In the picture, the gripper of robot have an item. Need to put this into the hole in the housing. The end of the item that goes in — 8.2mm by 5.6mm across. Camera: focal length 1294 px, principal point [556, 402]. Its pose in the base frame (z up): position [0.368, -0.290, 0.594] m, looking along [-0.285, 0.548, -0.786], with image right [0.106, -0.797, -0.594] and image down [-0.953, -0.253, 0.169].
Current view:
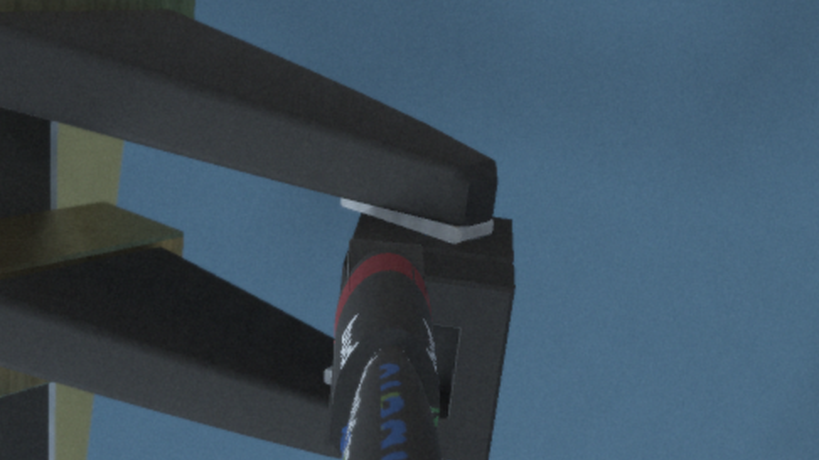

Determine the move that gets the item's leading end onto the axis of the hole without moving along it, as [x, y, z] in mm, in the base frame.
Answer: [-12.4, -1.4, -3.0]

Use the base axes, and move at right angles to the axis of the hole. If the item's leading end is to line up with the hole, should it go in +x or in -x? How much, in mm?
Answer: -x, 12.4 mm

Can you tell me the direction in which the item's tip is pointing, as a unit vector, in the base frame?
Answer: [0.24, 0.70, -0.68]
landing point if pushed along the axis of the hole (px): [393, 238]

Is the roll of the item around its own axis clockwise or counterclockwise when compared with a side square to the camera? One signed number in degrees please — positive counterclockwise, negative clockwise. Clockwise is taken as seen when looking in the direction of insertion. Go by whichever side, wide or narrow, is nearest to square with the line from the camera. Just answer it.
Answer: -6

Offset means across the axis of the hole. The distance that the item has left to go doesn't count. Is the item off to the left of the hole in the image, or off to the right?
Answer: It's off to the left.

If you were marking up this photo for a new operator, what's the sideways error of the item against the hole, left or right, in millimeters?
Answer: Left, 4.4 mm
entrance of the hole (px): [417, 370]
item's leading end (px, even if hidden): [381, 286]
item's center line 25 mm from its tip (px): [387, 458]
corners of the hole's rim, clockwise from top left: [386, 318], [460, 328], [447, 419], [376, 410]

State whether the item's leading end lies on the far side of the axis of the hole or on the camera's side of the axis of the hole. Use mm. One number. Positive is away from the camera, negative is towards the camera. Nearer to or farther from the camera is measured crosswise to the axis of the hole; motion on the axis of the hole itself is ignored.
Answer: -12.1

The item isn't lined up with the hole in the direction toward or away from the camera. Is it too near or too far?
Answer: Too near

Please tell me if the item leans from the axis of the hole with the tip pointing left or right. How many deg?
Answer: left, 7 degrees
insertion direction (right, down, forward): [-0.04, -0.40, 0.92]
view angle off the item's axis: 26 degrees
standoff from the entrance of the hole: 13.5 mm

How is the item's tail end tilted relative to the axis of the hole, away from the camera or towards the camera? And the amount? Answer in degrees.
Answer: away, 7 degrees
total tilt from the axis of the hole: 9 degrees
